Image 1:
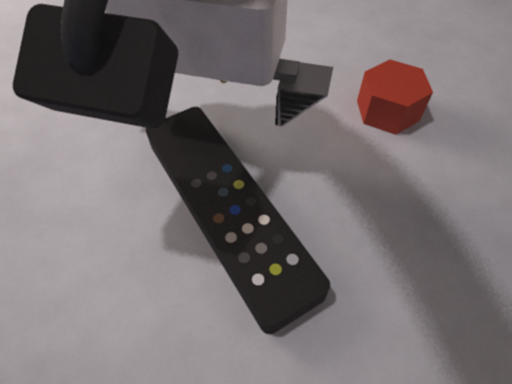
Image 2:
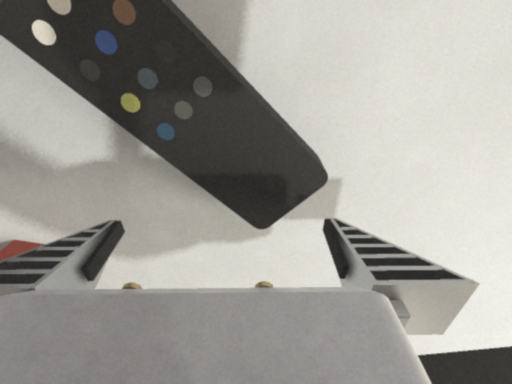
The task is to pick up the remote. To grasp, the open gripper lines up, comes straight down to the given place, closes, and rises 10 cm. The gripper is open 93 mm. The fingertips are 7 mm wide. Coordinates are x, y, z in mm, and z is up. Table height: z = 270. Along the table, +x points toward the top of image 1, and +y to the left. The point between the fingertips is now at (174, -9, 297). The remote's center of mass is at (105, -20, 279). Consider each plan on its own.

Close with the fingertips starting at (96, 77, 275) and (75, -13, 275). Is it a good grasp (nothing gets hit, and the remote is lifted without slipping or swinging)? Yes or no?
No

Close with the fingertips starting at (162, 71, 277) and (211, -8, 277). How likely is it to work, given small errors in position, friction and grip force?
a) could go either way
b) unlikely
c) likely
b

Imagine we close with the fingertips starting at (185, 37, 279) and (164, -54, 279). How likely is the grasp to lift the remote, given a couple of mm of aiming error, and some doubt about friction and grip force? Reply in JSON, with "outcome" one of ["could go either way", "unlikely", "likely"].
{"outcome": "unlikely"}
